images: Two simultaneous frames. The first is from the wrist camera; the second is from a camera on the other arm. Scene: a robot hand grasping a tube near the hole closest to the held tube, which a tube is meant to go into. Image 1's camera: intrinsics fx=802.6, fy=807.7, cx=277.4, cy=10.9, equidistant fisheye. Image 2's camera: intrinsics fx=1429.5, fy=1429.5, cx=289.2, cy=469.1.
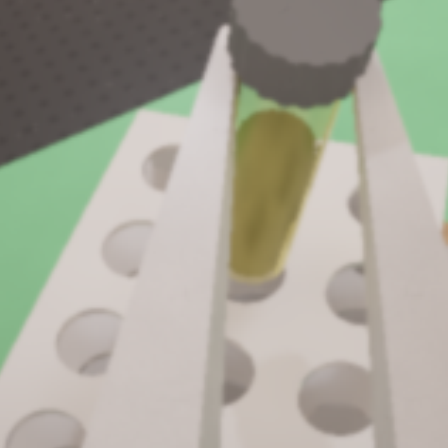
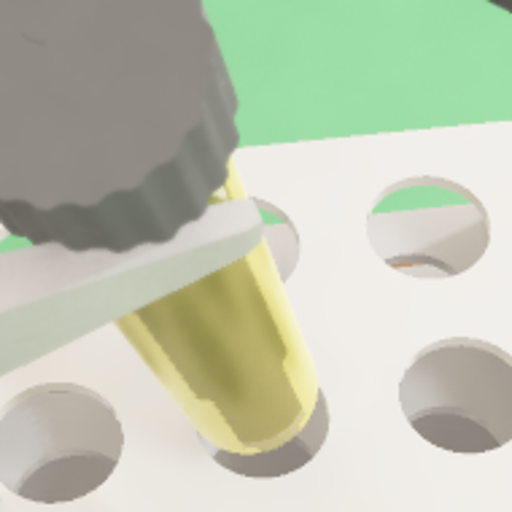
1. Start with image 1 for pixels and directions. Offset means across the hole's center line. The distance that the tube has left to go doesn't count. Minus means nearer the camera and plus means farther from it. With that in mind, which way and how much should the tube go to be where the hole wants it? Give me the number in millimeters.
+3.0 mm
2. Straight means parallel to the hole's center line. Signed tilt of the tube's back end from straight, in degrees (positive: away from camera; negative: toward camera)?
-13.6°
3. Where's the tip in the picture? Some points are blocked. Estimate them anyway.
(250, 249)
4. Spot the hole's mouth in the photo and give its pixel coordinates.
(247, 271)
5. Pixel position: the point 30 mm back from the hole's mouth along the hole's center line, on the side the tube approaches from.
(242, 212)
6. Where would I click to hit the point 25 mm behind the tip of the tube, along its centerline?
(259, 213)
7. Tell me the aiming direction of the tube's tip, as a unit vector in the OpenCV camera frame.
[-0.13, 0.65, 0.75]
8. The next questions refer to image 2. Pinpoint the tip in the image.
(251, 389)
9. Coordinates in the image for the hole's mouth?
(262, 417)
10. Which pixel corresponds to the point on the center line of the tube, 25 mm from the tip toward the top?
(226, 345)
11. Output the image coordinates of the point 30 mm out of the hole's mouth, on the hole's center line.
(262, 333)
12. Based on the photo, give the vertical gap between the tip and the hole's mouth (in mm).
15.7
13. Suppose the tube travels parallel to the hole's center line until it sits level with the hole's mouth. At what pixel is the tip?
(251, 430)
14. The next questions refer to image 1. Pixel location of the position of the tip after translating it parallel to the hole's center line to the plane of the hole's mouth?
(252, 278)
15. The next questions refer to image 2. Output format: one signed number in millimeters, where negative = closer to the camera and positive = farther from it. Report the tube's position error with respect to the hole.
-2.7
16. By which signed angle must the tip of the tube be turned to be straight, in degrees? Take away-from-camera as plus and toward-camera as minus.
-12.7°
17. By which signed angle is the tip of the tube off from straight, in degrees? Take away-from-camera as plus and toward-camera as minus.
+12.7°
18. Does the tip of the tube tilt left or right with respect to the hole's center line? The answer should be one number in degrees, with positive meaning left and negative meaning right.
-8.8
